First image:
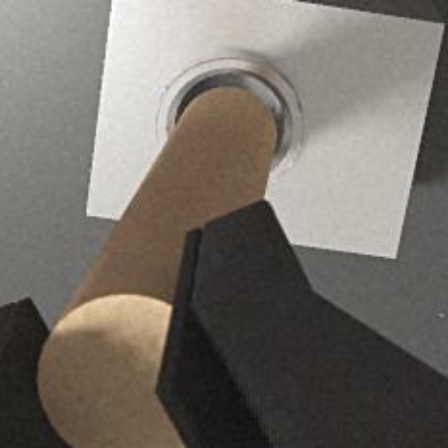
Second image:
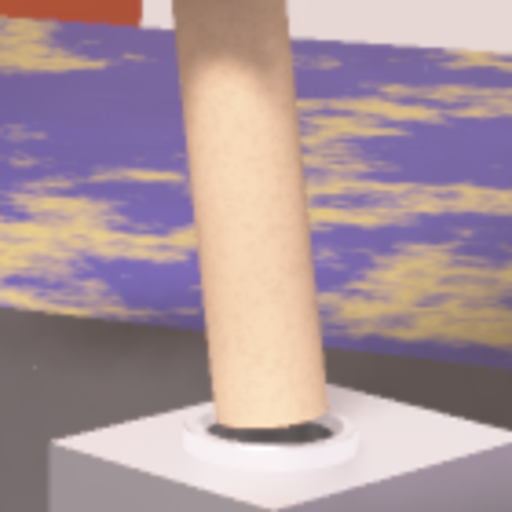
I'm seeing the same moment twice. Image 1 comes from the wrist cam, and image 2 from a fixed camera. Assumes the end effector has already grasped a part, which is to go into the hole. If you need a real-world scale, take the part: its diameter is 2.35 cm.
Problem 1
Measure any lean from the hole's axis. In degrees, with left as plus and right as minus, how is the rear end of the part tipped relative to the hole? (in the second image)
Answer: +7.1°

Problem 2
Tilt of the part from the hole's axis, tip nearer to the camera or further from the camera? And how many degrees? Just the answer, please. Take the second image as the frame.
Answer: 0.8° nearer
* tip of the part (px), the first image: [227, 134]
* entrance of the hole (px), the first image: [229, 128]
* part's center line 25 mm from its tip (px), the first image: [214, 167]
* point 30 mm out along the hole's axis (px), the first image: [222, 182]
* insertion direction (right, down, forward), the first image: [-0.02, -0.24, 0.97]
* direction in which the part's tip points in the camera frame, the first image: [0.04, -0.14, 0.99]
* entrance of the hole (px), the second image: [270, 424]
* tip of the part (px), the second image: [272, 413]
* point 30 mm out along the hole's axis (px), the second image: [273, 283]
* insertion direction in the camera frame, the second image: [-0.01, 0.99, 0.12]
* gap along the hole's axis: 3 mm
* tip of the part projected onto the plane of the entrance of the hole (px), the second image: [271, 425]
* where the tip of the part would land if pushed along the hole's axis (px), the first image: [228, 130]

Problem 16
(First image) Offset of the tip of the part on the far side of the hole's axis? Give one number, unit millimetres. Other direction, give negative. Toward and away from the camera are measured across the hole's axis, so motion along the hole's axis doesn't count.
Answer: 1

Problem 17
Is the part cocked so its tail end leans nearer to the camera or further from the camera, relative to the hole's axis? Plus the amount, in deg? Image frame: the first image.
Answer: 5.8° nearer
